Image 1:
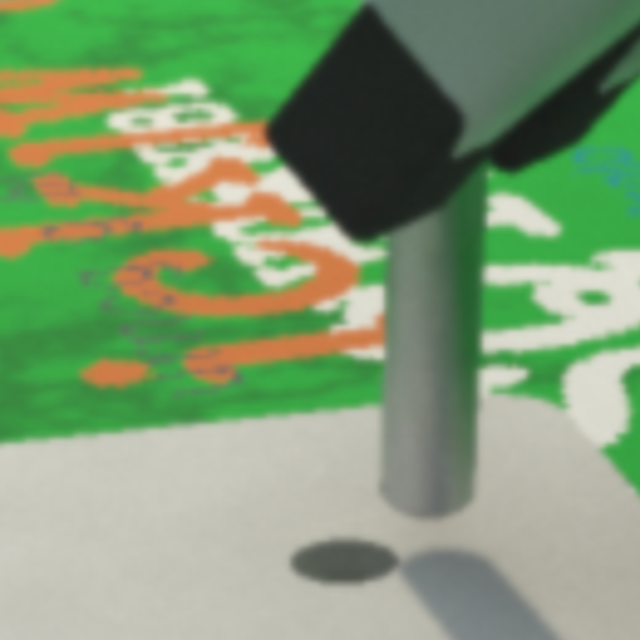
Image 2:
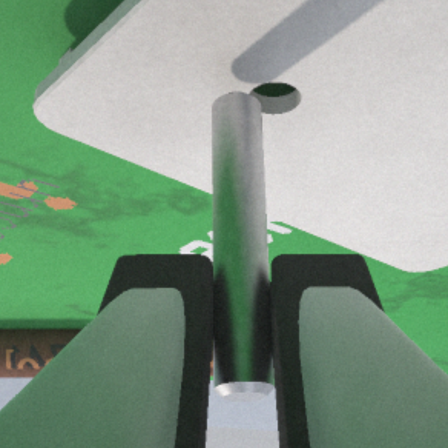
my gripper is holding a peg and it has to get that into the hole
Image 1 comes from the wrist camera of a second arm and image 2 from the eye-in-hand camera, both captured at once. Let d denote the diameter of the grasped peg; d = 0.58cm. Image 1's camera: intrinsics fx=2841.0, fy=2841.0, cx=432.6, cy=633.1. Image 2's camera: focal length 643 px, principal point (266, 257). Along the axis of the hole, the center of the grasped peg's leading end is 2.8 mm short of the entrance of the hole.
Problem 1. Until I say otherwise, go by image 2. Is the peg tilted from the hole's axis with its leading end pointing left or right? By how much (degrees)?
1° left

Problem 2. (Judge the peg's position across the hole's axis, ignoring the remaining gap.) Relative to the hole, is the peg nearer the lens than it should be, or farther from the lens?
Nearer

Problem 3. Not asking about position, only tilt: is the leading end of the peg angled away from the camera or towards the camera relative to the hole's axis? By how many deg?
3° away

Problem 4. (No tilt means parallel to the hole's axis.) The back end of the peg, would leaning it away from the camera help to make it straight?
Yes

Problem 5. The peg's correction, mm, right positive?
4.6 mm

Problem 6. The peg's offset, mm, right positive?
-4.6 mm
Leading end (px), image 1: (427, 504)
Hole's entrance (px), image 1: (344, 561)
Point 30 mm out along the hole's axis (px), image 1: (335, 72)
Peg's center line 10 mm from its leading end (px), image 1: (432, 352)
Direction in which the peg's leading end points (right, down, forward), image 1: [-0.03, 0.88, 0.47]
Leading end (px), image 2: (236, 103)
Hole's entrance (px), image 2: (274, 98)
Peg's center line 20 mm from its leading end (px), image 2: (240, 260)
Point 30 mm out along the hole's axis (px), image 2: (280, 338)
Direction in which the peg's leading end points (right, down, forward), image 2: [-0.04, -0.91, 0.41]
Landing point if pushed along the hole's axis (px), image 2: (236, 83)
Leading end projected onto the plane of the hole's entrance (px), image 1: (427, 545)

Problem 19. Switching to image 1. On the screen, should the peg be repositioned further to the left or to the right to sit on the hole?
It should be repositioned further to the left.

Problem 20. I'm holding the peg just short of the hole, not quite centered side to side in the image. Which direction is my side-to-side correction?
Leftward.
